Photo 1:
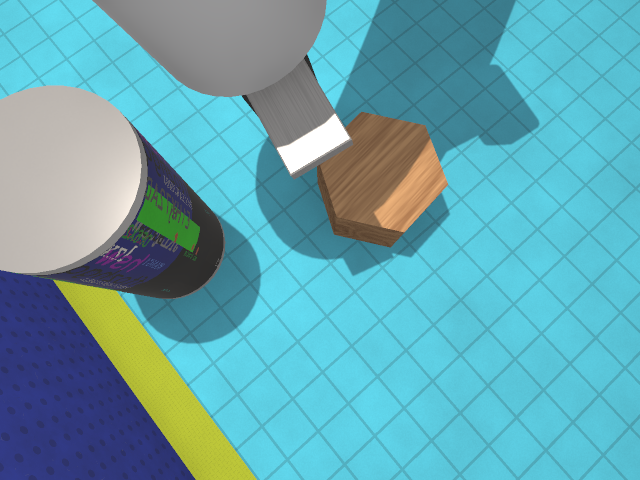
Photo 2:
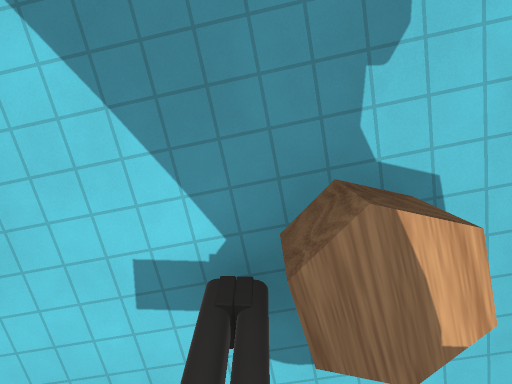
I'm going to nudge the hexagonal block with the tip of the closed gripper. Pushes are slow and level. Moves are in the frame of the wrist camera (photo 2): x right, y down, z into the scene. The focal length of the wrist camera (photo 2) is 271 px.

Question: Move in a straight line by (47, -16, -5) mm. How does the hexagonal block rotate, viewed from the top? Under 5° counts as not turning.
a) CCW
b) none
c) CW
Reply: b

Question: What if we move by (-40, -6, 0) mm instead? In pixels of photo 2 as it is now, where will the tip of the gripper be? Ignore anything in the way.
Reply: (149, 285)
